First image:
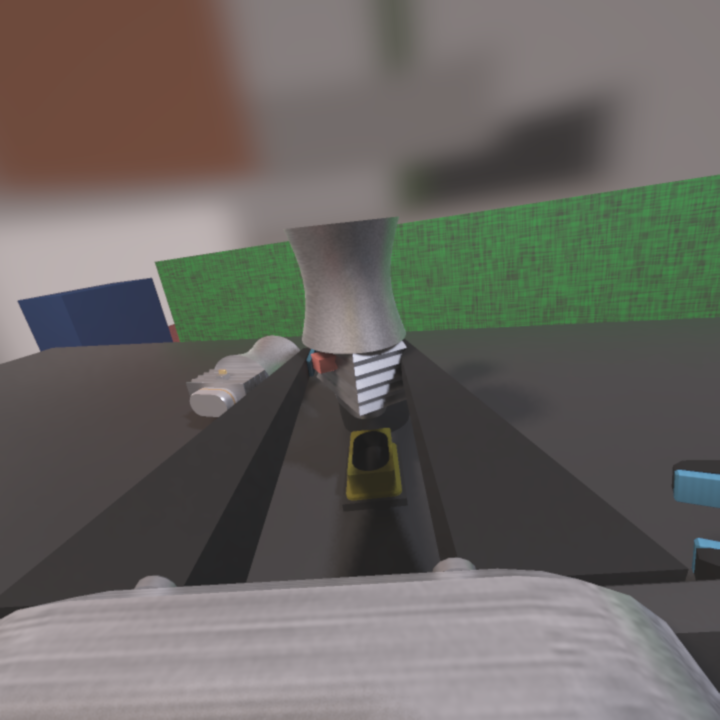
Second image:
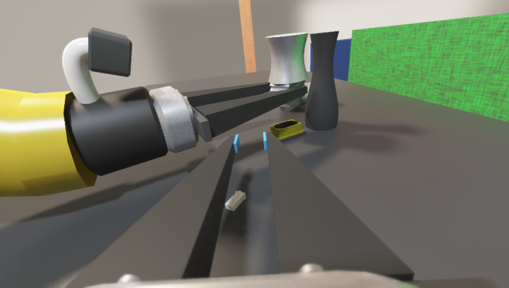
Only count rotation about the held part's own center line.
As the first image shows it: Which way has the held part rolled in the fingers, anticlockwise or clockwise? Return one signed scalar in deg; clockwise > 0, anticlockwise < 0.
-28.1
